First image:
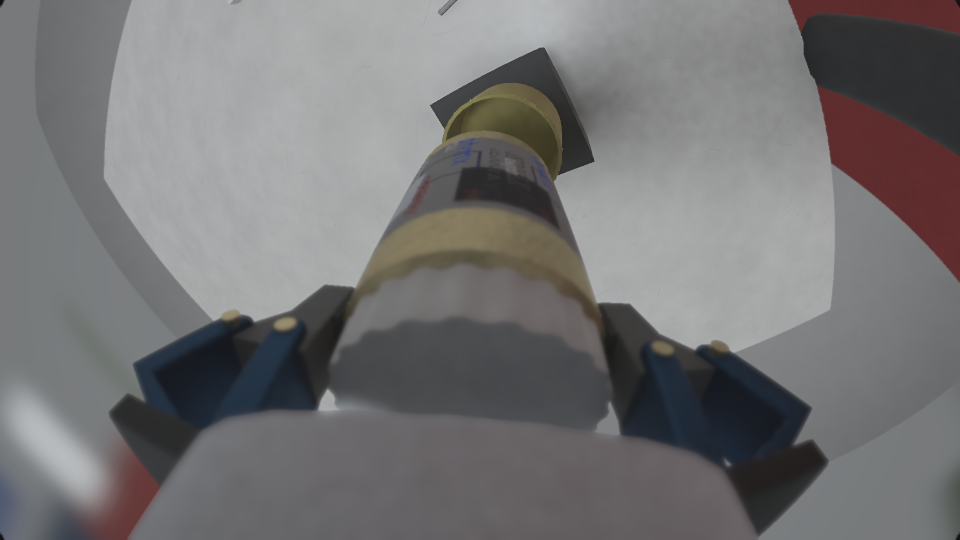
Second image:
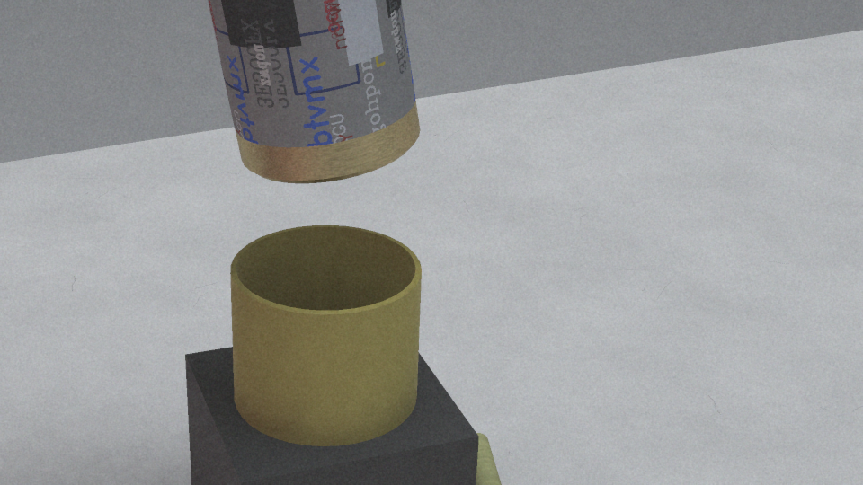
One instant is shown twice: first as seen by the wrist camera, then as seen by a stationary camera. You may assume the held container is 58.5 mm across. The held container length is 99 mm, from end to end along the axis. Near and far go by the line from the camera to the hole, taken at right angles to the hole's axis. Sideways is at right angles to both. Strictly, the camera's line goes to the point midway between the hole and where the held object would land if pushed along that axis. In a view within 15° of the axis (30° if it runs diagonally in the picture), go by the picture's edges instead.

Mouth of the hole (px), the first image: (500, 153)
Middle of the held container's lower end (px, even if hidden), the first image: (484, 197)
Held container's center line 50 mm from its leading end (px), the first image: (479, 267)
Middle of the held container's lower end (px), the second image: (331, 147)
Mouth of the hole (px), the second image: (326, 266)
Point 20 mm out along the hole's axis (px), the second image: (326, 212)
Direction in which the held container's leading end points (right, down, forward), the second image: [0.13, 0.88, 0.45]
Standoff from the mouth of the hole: 40.4 mm
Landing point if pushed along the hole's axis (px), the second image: (331, 258)
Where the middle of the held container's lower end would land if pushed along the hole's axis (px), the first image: (499, 164)
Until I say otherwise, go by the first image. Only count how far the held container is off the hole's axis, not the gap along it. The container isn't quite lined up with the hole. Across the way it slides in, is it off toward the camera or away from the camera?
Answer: away
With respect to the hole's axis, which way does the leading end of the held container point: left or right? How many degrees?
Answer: Left, 8 deg
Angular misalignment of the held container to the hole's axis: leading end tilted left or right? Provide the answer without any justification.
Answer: Left
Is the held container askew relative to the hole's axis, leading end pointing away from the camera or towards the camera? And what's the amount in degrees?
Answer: Away, 5 deg
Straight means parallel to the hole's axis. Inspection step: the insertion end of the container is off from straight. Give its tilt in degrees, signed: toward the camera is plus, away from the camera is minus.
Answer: -5°
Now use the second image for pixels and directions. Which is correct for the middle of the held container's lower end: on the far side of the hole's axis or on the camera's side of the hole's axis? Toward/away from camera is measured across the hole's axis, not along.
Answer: Far side
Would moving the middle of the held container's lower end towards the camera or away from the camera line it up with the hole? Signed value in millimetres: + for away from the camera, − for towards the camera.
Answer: -6.0
